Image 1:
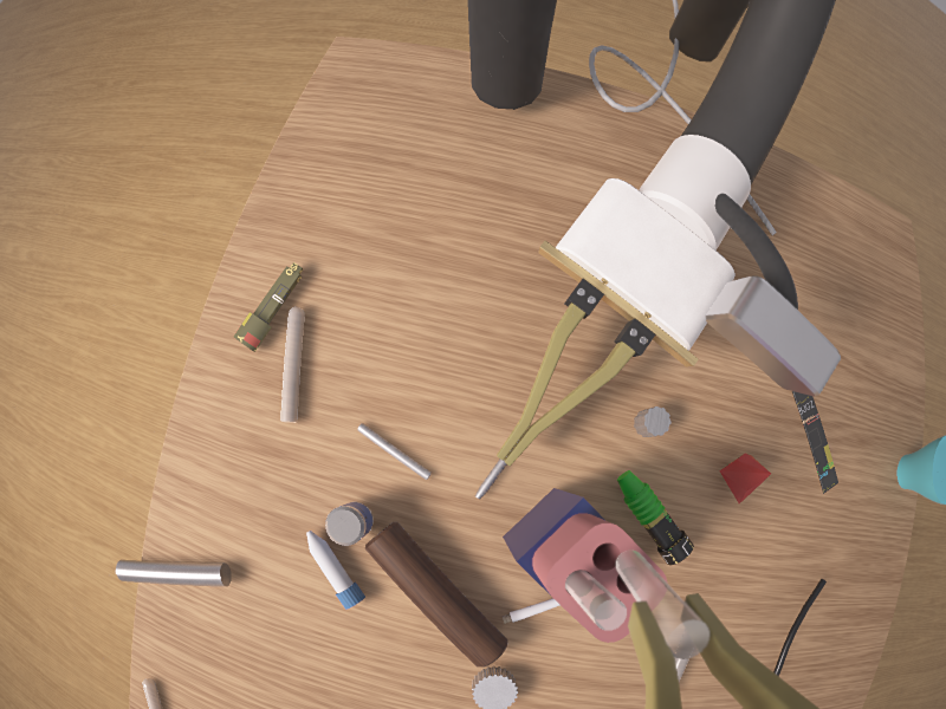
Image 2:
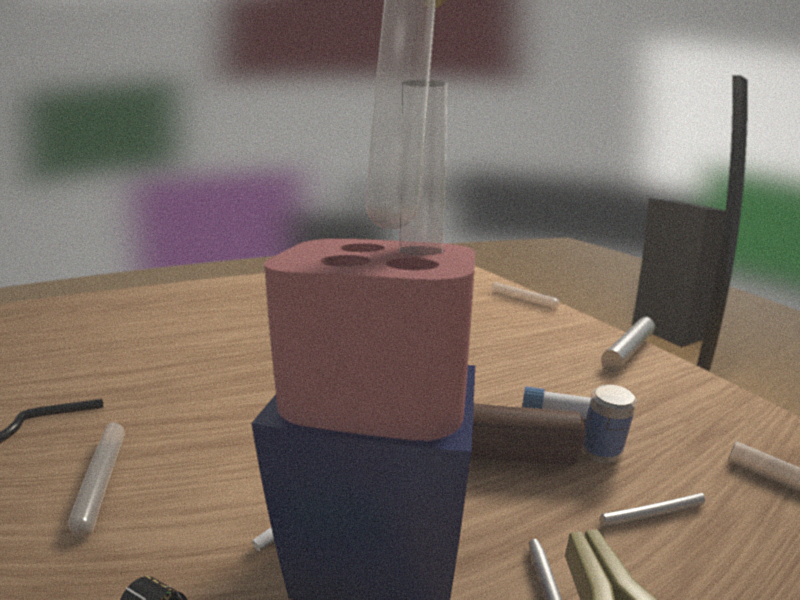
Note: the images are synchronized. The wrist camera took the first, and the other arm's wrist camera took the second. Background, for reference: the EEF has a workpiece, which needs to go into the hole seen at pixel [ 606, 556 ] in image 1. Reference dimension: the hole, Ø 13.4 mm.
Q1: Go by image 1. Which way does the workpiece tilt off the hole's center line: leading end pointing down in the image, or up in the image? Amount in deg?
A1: up, 3.6°

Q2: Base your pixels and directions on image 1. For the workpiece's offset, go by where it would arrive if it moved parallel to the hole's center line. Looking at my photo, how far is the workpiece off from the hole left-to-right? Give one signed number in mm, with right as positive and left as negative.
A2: +6.7 mm

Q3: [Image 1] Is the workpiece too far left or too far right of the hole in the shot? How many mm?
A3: Right, 6.7 mm

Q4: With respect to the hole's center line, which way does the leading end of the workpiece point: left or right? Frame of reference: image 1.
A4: right

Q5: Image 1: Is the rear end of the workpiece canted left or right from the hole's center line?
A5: left
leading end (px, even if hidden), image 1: (627, 560)
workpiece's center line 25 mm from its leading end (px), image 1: (640, 577)
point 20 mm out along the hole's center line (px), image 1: (620, 566)
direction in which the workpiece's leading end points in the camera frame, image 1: [0.10, 0.15, 0.98]
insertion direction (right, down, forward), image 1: [-0.03, 0.21, 0.98]
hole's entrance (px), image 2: (412, 263)
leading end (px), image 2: (389, 228)
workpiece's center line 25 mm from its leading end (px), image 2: (398, 123)
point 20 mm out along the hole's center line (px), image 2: (414, 182)
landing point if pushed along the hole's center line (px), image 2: (389, 267)
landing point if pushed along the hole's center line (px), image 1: (620, 556)
